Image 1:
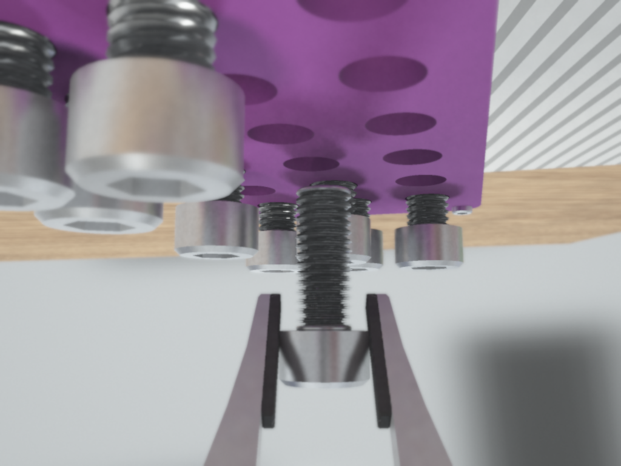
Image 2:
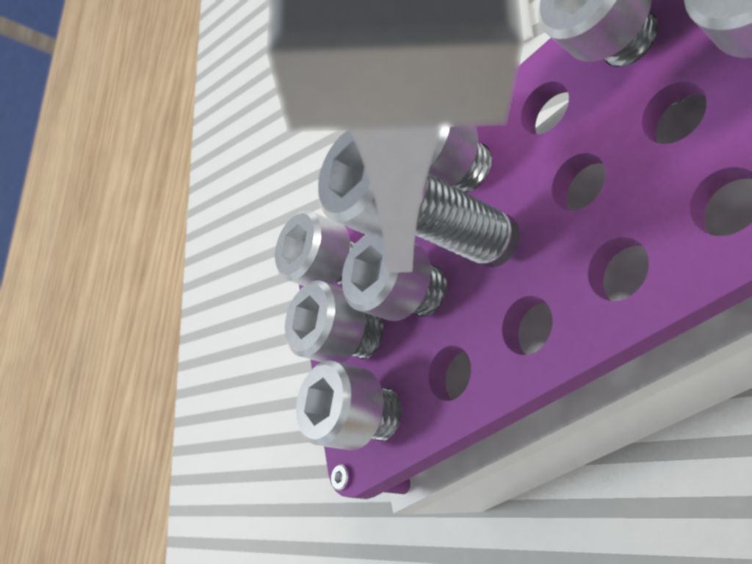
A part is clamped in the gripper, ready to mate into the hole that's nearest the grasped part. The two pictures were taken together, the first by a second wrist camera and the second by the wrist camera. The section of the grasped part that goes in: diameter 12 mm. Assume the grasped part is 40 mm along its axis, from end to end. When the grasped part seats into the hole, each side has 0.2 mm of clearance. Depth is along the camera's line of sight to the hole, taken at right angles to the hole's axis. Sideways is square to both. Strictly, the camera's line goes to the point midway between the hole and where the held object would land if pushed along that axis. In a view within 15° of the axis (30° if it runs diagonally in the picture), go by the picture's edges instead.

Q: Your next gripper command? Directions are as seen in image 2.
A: Move the part 4.0 mm away from the camera. Then slide it straight in.
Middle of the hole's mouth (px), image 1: (311, 164)
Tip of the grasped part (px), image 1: (323, 190)
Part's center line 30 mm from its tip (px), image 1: (323, 334)
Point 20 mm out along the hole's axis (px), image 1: (311, 255)
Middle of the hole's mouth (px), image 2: (496, 240)
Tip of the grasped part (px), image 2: (490, 237)
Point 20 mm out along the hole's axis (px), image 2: (435, 211)
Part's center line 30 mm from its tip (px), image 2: (387, 188)
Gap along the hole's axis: 6.5 mm
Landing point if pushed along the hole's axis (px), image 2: (509, 246)
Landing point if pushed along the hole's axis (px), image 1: (323, 160)

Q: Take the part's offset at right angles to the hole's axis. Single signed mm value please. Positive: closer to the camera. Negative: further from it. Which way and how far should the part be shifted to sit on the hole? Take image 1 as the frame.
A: -3.1

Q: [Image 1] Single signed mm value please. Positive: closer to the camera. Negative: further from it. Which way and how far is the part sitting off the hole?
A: 3.1

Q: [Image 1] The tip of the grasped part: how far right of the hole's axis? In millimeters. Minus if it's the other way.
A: 2.6
